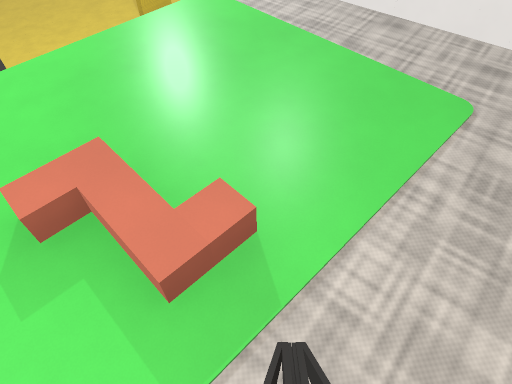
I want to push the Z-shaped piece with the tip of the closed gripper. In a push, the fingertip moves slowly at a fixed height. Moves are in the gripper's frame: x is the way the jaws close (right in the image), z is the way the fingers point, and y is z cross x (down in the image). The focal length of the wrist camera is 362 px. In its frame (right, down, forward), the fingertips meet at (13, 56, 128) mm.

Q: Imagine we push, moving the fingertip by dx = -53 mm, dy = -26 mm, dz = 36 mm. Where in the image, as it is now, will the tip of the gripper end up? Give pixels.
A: (164, 240)

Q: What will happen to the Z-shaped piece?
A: It slides along with almost no turn.
